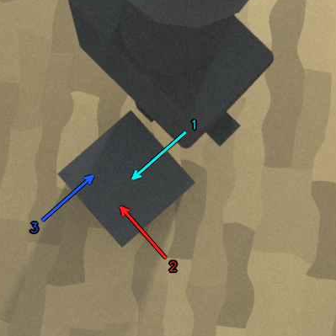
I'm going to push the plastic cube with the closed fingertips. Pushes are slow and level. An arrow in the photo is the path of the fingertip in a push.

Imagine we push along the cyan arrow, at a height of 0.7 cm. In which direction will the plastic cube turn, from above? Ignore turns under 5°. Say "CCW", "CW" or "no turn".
no turn
